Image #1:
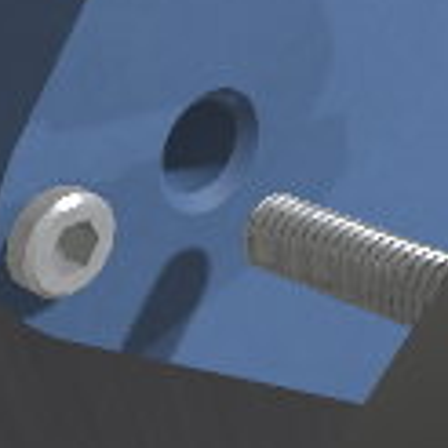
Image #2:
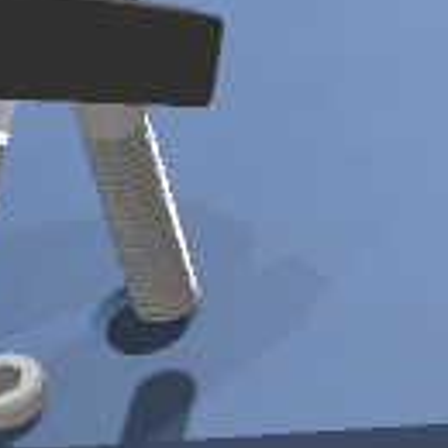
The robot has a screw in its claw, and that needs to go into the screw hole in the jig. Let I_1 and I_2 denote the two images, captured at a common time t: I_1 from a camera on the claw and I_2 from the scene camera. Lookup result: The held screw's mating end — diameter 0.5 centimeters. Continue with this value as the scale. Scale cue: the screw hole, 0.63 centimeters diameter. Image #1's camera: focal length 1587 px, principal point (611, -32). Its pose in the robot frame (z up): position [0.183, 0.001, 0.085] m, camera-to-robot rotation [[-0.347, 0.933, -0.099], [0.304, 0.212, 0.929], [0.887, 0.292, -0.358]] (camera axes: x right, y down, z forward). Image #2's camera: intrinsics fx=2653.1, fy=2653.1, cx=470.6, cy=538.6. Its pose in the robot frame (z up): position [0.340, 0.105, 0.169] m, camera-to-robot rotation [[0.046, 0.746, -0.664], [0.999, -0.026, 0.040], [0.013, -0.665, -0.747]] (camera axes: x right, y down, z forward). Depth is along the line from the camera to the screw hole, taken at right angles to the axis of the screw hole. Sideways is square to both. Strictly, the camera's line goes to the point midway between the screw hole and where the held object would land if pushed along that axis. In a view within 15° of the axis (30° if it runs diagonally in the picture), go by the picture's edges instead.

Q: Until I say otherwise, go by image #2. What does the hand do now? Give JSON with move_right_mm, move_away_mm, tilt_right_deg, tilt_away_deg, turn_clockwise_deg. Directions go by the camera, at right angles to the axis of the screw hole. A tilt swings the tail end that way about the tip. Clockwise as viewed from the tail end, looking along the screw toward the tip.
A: {"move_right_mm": -1.9, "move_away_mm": 4.0, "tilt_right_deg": -1, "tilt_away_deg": -2, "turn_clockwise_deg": 0}
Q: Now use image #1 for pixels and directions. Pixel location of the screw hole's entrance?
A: (210, 151)
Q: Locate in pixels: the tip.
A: (268, 229)
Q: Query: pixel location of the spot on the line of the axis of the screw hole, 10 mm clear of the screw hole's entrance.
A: (328, 200)
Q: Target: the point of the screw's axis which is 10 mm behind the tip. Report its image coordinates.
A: (391, 275)
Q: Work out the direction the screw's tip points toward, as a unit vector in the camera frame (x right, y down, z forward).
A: [-0.85, -0.20, 0.49]
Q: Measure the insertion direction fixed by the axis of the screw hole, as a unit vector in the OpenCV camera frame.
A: [-0.83, -0.24, 0.50]
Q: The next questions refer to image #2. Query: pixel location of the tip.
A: (165, 301)
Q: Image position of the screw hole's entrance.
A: (143, 317)
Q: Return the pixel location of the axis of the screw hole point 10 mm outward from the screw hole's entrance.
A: (111, 217)
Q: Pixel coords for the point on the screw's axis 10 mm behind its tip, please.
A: (134, 193)
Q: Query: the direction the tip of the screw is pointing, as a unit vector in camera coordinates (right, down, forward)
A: [0.14, 0.70, 0.70]
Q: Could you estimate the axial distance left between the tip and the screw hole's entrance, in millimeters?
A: 4
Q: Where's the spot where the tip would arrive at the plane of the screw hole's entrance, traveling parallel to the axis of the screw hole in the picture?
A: (178, 343)
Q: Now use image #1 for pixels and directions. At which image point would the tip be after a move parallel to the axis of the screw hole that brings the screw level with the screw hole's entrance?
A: (220, 208)
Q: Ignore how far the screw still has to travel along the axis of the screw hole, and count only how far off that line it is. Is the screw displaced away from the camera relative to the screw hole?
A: Yes
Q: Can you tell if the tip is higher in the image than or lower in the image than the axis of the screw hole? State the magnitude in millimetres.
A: 3 mm lower
